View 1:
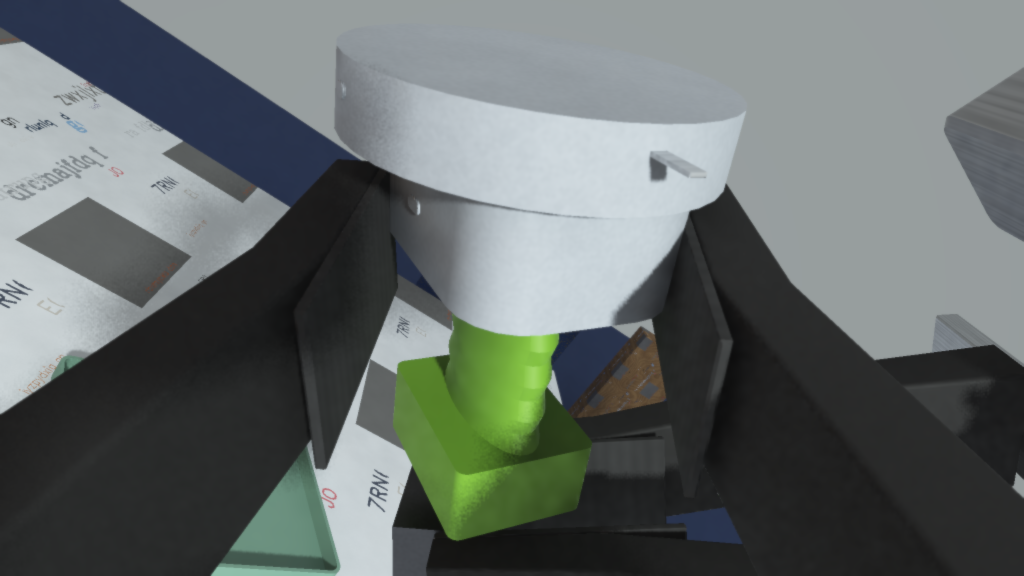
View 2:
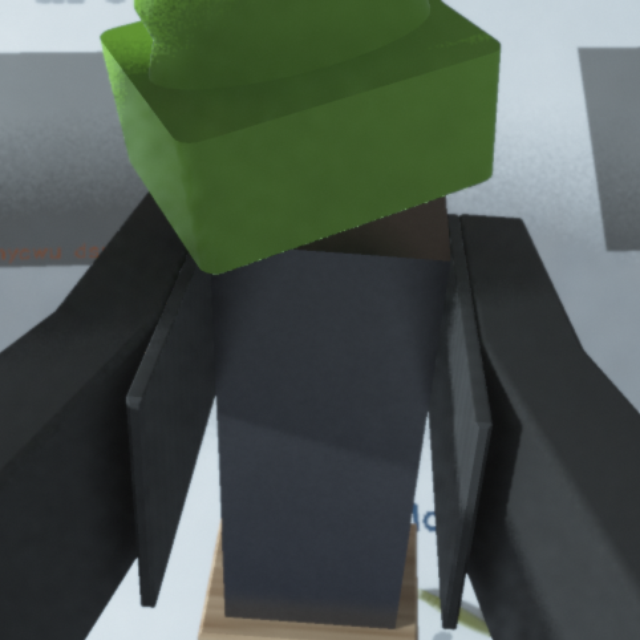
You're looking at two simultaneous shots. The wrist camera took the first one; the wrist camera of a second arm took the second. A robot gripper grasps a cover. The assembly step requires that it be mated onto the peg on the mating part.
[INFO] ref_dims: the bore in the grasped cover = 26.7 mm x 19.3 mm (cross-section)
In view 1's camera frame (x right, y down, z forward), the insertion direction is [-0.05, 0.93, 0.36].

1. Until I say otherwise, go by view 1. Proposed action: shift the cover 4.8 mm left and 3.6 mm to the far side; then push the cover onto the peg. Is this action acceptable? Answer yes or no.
No. Swing the cover's tail end 5 degrees left and 6 degrees to the far side, pivoting on its leading end. Twist it 30 degrees clockwise, as seen from its tail end. Then make that move, and slide it straight on.
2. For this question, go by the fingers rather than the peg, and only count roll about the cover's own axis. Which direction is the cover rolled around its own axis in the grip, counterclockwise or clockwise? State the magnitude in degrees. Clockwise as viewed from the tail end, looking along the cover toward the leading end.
counterclockwise, 29 degrees
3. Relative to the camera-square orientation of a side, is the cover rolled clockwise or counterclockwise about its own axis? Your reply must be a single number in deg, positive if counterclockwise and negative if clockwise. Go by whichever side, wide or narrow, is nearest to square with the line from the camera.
+29
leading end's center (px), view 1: [480, 463]
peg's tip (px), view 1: [454, 486]
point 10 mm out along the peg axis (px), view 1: [455, 441]
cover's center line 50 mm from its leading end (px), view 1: [519, 209]
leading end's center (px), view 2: [306, 167]
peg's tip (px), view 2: [334, 208]
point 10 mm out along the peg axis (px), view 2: [339, 126]
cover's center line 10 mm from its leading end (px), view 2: [298, 78]
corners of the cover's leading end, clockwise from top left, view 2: [125, 156], [384, 78], [499, 178], [206, 280]
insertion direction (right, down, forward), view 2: [-0.06, 0.76, 0.65]
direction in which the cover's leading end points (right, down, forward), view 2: [0.05, 0.70, 0.71]
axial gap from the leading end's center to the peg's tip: 7.6 mm
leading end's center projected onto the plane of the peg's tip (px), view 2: [304, 230]
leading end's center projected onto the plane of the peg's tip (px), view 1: [479, 498]
